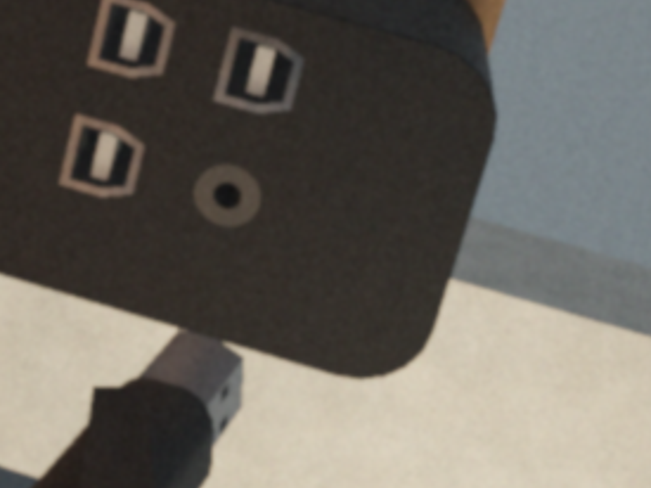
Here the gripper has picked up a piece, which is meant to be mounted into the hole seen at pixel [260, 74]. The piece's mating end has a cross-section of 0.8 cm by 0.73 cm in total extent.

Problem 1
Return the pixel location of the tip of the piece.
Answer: (210, 372)

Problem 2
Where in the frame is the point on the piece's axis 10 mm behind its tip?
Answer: (173, 420)

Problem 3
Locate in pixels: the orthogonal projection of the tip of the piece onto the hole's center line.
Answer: (223, 243)

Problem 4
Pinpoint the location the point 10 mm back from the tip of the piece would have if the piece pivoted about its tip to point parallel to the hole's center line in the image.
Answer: (199, 430)

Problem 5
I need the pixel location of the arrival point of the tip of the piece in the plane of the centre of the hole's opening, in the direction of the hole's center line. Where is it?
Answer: (249, 179)

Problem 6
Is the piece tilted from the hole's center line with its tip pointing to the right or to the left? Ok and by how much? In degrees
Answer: 15.3 deg right

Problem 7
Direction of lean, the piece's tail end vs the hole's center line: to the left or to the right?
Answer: Left

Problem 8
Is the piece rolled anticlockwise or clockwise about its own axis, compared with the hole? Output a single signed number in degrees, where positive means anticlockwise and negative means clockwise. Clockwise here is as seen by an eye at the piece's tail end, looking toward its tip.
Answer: 11.9

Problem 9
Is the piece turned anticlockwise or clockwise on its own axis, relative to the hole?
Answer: Anticlockwise

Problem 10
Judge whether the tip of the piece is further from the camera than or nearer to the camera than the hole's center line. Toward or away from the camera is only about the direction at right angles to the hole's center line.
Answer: Further

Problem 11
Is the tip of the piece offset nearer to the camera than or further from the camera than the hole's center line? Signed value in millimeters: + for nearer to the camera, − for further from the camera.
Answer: -15
